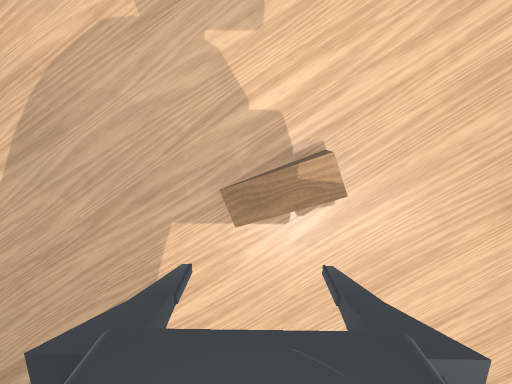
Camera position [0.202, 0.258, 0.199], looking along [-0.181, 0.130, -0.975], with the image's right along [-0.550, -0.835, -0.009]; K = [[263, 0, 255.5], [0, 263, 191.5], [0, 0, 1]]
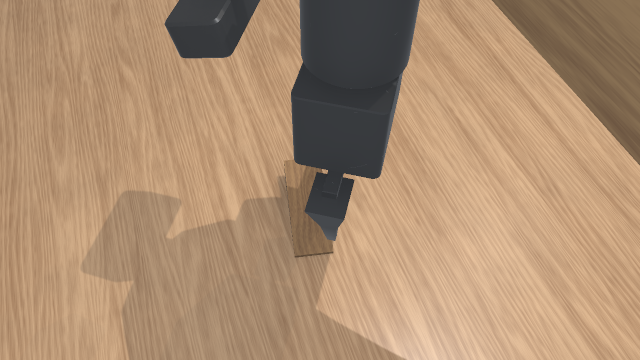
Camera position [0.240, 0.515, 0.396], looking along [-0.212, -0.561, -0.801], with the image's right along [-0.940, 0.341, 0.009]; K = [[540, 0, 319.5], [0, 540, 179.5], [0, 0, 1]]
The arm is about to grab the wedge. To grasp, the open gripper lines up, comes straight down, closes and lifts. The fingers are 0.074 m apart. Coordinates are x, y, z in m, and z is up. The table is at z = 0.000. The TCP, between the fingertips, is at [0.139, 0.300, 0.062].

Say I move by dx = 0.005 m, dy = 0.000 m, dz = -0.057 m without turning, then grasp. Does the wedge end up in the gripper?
No.
